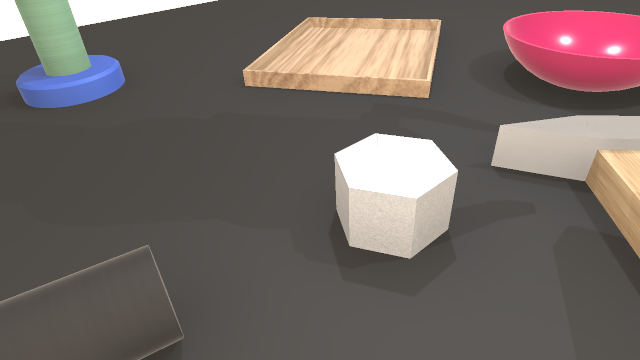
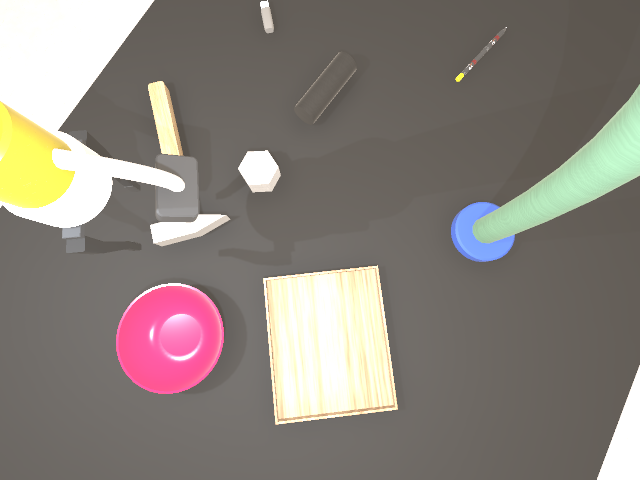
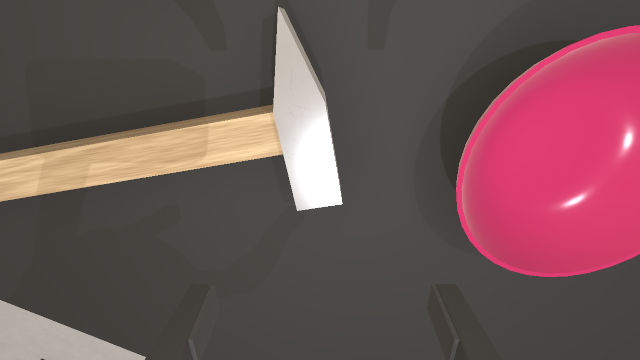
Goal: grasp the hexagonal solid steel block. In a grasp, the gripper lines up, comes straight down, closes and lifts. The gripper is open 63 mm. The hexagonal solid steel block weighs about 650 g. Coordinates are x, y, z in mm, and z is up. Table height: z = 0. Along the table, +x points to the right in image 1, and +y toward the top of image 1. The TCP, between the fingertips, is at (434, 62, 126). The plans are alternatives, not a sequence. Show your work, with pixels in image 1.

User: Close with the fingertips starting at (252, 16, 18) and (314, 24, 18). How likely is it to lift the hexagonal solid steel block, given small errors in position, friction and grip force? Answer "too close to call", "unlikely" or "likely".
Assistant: Open fingertips: (333, 197) and (454, 182)
Their height above the table: 18 mm
Way in: clear.
The fingers overlap it by 17 mm from their tips.
Width at the pads: 51 mm
Once gripped, the pads press on it head-on.
Weight: about 650 g
Center of mass: (391, 191), 1 mm horizontally from the middle of where it's gripped
The pads can hold that.
Answer: likely

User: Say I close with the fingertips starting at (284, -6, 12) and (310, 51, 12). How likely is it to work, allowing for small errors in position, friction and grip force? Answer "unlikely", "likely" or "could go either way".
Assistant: Open fingertips: (403, 233) and (433, 164)
Their height above the table: 12 mm
Way in: a finger hits the hexagonal solid steel block at (417, 194).
Answer: unlikely

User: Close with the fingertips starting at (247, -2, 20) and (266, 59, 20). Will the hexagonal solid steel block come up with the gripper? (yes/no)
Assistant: Open fingertips: (324, 216) and (354, 149)
Their height above the table: 20 mm
Way in: clear.
The fingers overlap it by 16 mm from their tips.
They meet a corner or a slope.
That's too steep for friction to hold.
Answer: no

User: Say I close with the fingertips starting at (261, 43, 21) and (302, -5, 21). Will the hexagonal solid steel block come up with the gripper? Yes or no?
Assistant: Open fingertips: (348, 162) and (444, 215)
Their height above the table: 21 mm
Way in: clear.
The fingers overlap it by 15 mm from their tips.
Width at the pads: 51 mm
Once gripped, the pads press on it head-on.
Weight: about 650 g
Center of mass: (391, 191), 1 mm horizontally from the middle of where it's gripped
The pads can hold that.
Answer: Yes

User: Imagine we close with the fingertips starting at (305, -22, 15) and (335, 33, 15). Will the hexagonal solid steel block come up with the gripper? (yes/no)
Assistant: Open fingertips: (459, 252) and (487, 176)
Their height above the table: 15 mm
Way in: clear.
Between the pads: nothing. They close 6 mm to the side of it.
Answer: no

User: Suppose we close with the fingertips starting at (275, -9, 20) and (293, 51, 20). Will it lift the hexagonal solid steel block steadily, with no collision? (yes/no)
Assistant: Open fingertips: (386, 226) and (404, 154)
Their height above the table: 20 mm
Way in: clear.
The fingers overlap it by 16 mm from their tips.
Width at the pads: 51 mm
Once gripped, the pads press on it head-on.
Weight: about 650 g
Center of mass: (391, 191), 2 mm horizontally from the middle of where it's gripped
The pads can hold that.
Answer: yes

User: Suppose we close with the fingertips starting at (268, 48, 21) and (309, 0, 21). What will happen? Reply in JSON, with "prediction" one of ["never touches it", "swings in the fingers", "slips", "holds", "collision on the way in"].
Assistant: Open fingertips: (361, 157) and (457, 208)
Their height above the table: 21 mm
Way in: clear.
The fingers overlap it by 15 mm from their tips.
Width at the pads: 51 mm
Once gripped, the pads press on it head-on.
Weight: about 650 g
Center of mass: (391, 191), 9 mm horizontally from the middle of where it's gripped
The pads can hold that.
Answer: {"prediction": "holds"}

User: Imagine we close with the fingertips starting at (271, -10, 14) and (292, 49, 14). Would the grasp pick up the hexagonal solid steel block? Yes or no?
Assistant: Open fingertips: (378, 237) and (402, 164)
Their height above the table: 14 mm
Way in: clear.
The fingers overlap it by 22 mm from their tips.
Width at the pads: 51 mm
Once gripped, the pads press on it head-on.
Weight: about 650 g
Center of mass: (391, 191), 1 mm horizontally from the middle of where it's gripped
The pads can hold that.
Answer: Yes
